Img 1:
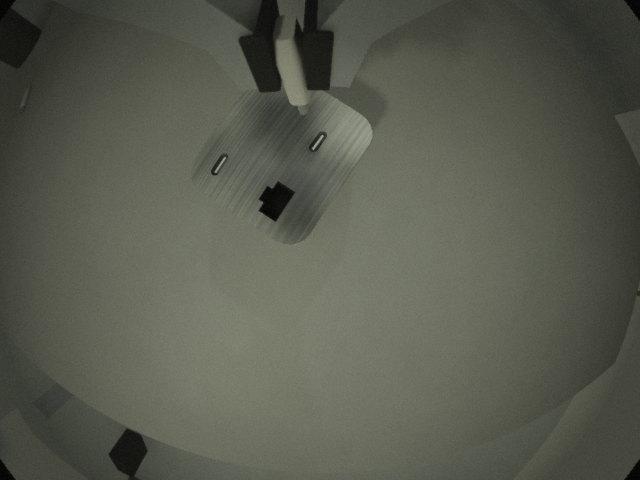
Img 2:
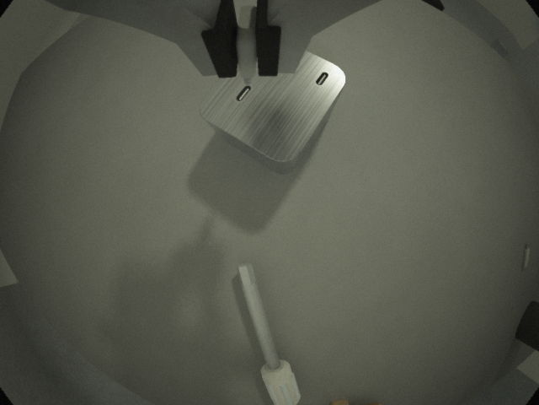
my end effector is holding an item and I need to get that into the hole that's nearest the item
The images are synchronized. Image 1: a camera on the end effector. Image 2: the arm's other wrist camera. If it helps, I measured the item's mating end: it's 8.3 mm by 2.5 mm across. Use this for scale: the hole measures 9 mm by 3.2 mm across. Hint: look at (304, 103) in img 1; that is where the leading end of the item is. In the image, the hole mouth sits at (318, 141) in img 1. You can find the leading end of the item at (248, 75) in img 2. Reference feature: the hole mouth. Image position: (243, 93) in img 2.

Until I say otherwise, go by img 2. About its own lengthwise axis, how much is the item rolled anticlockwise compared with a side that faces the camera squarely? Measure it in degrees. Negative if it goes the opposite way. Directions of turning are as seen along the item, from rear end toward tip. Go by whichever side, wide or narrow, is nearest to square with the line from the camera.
-3.1

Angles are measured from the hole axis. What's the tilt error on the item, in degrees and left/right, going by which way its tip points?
7.1° left

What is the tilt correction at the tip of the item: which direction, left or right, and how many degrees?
Right, 7.1°

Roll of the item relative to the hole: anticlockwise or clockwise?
anticlockwise

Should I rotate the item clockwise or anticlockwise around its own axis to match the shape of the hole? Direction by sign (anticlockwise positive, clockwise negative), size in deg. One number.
-32.9

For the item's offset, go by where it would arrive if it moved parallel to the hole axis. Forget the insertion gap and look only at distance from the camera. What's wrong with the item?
Too close to the camera.

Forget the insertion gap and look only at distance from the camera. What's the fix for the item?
Move it away from the camera.

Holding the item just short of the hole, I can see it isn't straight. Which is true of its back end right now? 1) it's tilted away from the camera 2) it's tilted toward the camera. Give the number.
2

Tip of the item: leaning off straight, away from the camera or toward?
Away

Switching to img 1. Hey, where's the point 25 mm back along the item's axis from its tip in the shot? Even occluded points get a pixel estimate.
(288, 38)

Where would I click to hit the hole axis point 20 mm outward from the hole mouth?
(324, 119)

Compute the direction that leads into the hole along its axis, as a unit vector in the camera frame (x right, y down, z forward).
[-0.09, -0.08, 0.99]

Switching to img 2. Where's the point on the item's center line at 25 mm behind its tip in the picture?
(247, 25)

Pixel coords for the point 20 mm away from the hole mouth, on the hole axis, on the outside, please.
(233, 65)

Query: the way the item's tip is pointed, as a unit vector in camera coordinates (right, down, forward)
[-0.09, -0.08, 0.99]

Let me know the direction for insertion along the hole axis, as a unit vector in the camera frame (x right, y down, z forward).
[0.07, 0.02, 1.00]

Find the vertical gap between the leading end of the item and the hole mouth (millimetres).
20 mm

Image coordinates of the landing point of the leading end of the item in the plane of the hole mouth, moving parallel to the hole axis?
(255, 102)

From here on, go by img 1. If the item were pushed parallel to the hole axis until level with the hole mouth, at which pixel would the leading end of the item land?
(302, 128)

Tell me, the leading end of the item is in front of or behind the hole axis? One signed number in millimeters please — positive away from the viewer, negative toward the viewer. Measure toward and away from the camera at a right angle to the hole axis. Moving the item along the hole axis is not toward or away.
4
